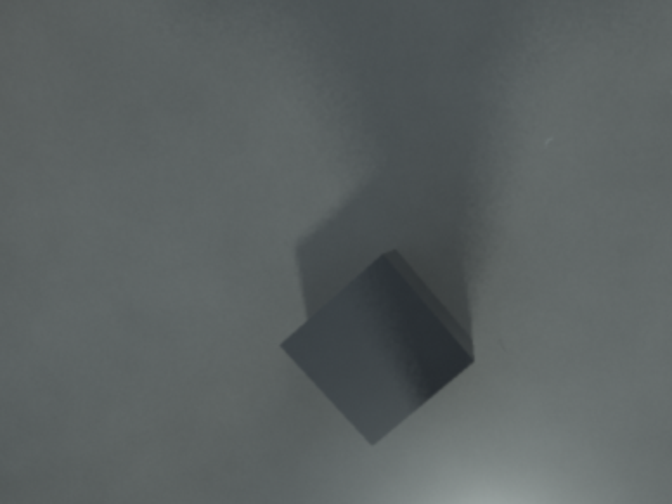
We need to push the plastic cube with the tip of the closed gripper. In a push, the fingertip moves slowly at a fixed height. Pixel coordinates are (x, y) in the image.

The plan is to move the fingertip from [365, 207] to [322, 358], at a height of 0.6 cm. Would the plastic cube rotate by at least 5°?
Yes.
